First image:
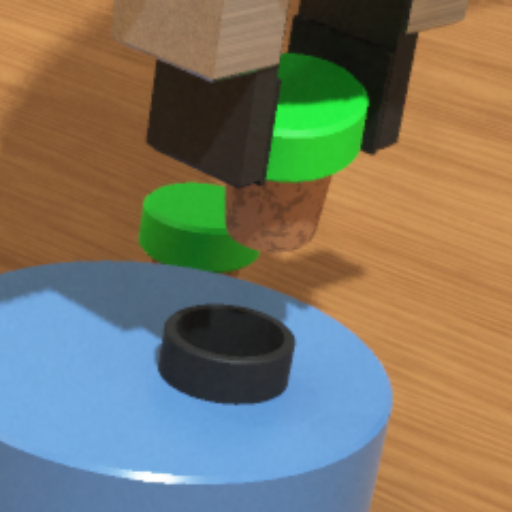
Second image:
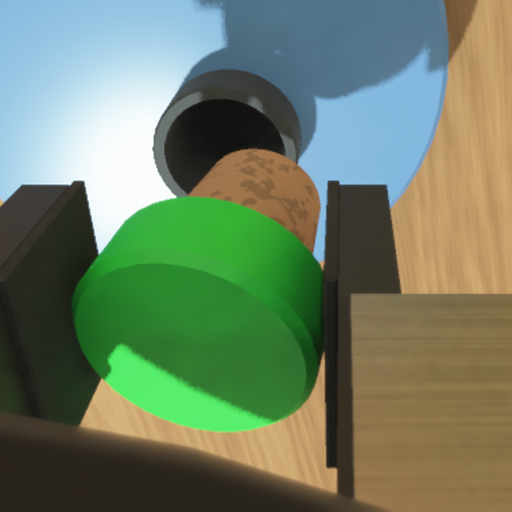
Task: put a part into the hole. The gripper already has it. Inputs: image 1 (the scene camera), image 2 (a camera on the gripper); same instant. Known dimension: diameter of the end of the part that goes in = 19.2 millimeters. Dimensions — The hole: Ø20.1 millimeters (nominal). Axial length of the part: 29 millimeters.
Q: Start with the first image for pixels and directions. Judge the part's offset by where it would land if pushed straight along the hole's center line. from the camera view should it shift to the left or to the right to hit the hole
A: to the left

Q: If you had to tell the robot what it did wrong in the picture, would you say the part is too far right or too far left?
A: I'd say it's too far right.

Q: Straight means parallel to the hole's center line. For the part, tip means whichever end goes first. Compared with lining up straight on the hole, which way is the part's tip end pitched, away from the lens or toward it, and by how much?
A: Away from the lens, 12°

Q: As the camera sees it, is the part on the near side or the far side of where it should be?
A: the far side
